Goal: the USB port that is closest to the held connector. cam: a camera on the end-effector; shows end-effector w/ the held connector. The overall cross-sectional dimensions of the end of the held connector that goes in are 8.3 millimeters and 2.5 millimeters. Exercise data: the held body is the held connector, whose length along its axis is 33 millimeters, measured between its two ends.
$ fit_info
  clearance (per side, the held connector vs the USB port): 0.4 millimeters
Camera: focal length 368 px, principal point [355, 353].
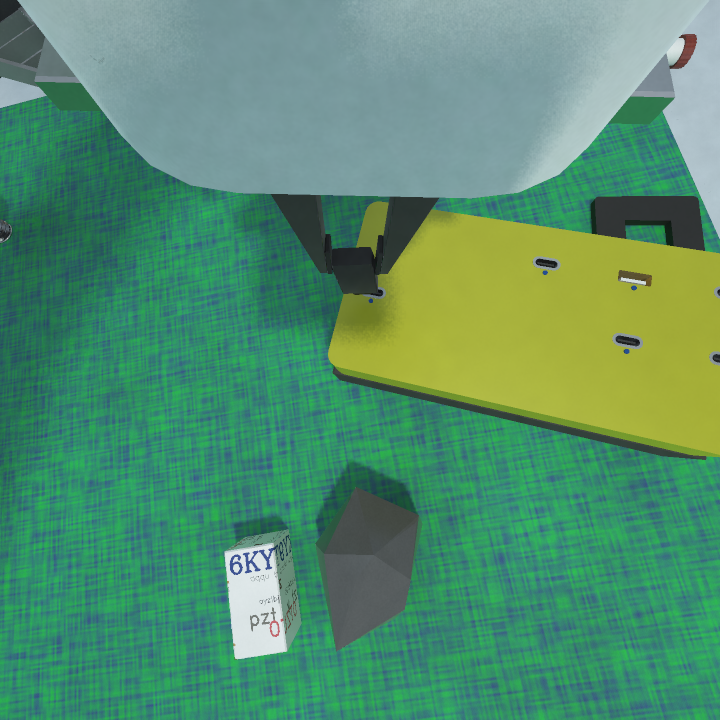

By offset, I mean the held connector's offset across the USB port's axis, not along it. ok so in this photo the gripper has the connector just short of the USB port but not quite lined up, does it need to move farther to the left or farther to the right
farther to the right
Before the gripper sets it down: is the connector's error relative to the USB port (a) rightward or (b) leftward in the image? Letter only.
b
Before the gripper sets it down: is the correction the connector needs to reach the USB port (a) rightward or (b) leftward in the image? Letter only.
a
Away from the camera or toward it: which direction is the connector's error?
Toward the camera.
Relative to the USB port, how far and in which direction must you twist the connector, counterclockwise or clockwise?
Twist it 13° clockwise.
